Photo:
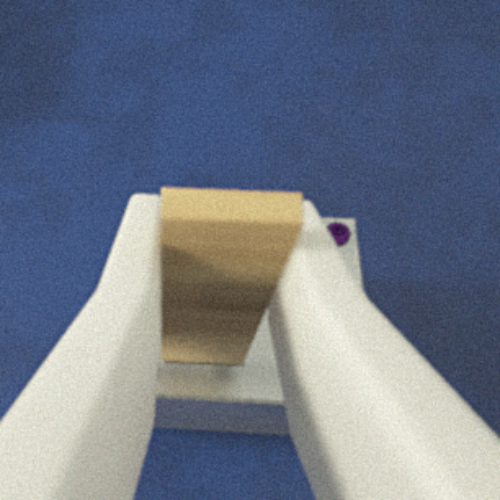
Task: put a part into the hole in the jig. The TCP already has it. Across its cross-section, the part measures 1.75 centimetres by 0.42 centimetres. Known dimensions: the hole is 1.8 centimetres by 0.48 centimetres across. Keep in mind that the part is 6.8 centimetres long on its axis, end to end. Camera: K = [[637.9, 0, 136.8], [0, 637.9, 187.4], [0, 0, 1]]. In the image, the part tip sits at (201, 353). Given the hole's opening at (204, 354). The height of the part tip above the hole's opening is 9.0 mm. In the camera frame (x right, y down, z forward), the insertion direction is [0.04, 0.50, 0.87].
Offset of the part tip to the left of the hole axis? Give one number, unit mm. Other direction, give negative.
0.7

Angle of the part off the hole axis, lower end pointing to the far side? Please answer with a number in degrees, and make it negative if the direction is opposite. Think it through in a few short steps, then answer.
Lower end at (201, 353)
50 mm back along its center line: (220, 262)
If it were straight, that would be at (219, 262)
The difference has a component of 0.2 px to the near side
At about 6.19 px/mm, that's 0.2 / 6.19 = 0.0 mm
Its top leans asin(0.0 / 50) = 0° that way
Final answer: 0

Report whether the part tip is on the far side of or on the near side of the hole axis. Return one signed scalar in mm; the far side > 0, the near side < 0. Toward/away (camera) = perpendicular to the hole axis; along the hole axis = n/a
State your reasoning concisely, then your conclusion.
Lower end at (201, 353), hole at (204, 354)
Gap along the axis ≈ 9.0 mm
Pushed straight in, it lands at (199, 363)
Its miss has a component of 10.6 px to the near side
Scale that way ≈ 4.32 px/mm
Offset = 10.6 / 4.32 = 2.5 mm
Final answer: -2.5

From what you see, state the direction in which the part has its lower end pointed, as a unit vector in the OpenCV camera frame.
[0.03, 0.49, 0.87]
